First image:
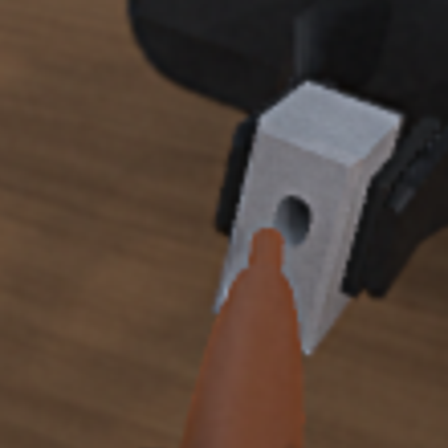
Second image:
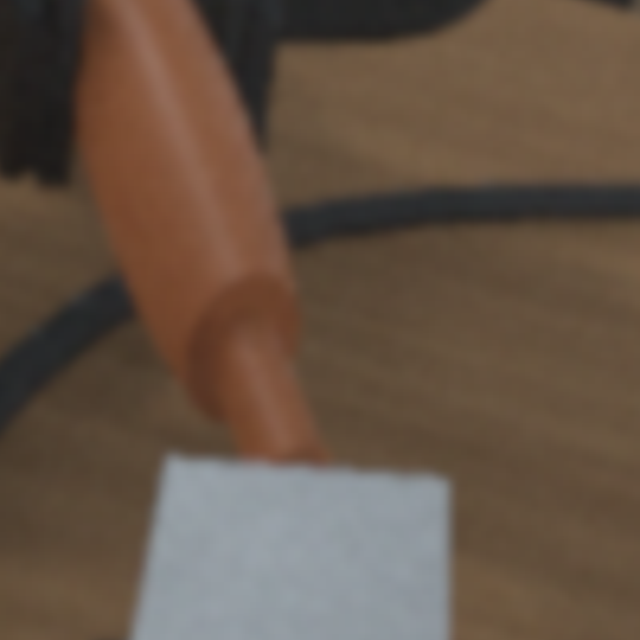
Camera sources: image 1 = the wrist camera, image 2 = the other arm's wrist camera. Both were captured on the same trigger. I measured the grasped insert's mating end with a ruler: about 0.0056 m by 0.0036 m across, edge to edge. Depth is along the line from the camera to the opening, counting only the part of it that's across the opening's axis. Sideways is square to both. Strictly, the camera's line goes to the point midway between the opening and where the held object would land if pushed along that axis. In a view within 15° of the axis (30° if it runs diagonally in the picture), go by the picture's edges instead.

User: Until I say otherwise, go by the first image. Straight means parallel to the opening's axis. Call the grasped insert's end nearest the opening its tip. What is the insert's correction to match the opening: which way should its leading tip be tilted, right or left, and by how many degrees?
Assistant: Right, 19 degrees

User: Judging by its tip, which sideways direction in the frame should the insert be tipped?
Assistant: Right

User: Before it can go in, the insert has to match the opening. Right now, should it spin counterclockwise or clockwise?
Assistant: clockwise
